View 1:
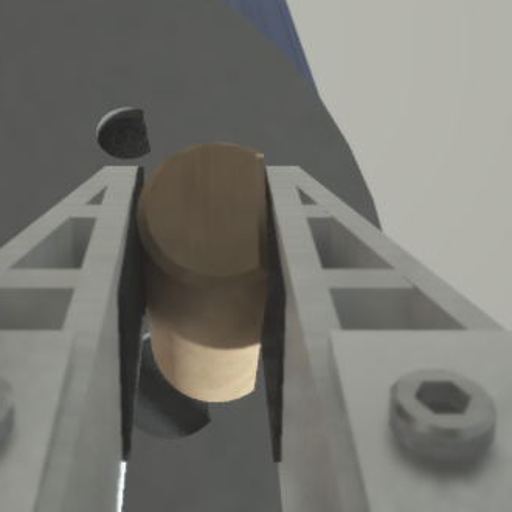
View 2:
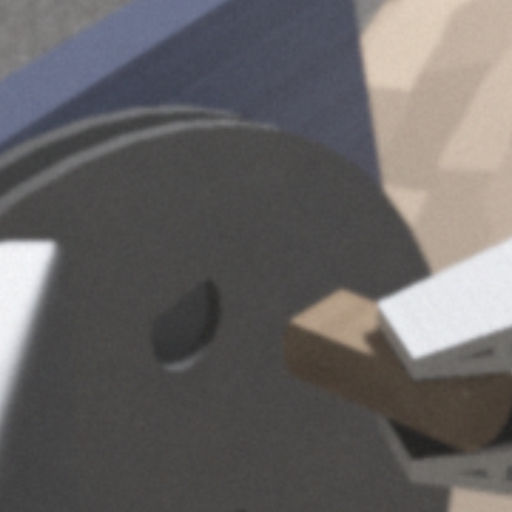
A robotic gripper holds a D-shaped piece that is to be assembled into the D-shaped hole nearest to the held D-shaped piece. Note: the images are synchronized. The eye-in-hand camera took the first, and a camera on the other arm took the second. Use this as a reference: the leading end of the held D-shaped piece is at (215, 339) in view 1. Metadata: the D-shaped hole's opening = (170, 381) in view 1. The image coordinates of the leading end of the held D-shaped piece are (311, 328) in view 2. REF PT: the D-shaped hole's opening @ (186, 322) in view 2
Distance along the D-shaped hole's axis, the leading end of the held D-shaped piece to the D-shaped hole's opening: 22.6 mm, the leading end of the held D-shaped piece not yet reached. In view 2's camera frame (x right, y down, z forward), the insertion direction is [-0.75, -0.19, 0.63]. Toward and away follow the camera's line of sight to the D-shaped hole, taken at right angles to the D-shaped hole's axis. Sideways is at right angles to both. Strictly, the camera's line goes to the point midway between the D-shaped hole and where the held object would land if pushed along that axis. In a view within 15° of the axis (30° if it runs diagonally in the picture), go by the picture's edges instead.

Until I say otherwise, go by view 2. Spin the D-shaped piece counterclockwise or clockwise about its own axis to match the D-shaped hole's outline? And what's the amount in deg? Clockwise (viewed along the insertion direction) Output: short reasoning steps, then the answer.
Across its tip, its midline runs from (310, 358) to (311, 299)
Matched to the D-shaped hole, that would run from (314, 355) to (307, 302)
So it's rolled about 11° clockwise
Answer: 11 degrees counterclockwise
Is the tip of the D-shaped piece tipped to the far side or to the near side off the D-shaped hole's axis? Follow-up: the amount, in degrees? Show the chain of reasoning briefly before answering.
Tip at (311, 328)
30 mm back along its center line: (480, 398)
If it were straight, that would be at (475, 394)
The difference has a component of 6.5 px to the far side
At about 3.74 px/mm, that's 6.5 / 3.74 = 1.7 mm
Its back end leans asin(1.7 / 30) = 3° that way, so its tip points to the near side
Answer: 3 degrees to the near side
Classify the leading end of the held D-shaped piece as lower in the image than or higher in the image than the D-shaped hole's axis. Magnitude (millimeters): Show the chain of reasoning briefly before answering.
Tip at (311, 328), D-shaped hole at (186, 322)
Gap along the axis ≈ 22.6 mm
Pushed straight in, it lands at (201, 284)
Its miss has a component of 40.6 px toward the top of the picture
Scale that way ≈ 6.54 px/mm
Offset = 40.6 / 6.54 = 6.2 mm
Answer: 6.2 mm higher
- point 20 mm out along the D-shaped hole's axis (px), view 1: (172, 318)
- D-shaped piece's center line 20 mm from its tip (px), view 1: (217, 264)
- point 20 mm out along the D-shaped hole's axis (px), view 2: (282, 363)
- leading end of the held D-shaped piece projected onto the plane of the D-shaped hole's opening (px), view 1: (207, 408)
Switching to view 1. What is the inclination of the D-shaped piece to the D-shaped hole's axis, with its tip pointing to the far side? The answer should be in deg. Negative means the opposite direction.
3
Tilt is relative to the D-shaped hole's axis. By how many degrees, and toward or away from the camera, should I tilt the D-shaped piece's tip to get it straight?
3 degrees, toward the camera.
